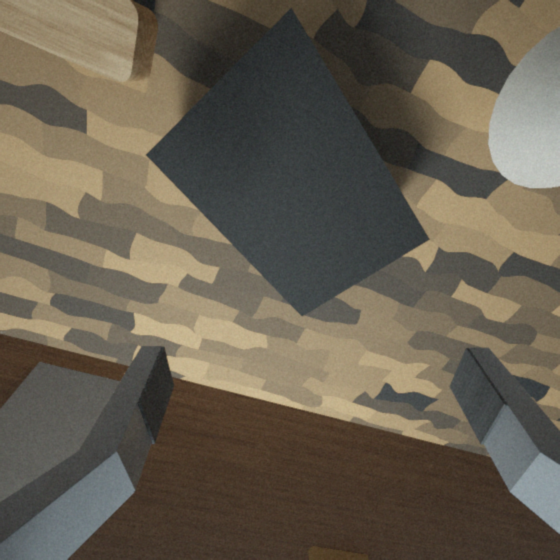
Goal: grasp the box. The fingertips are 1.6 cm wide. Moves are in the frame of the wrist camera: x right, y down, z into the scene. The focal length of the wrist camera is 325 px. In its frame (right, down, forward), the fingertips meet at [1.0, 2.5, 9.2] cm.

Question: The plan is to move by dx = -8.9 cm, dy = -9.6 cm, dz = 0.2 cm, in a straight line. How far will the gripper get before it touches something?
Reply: All the way
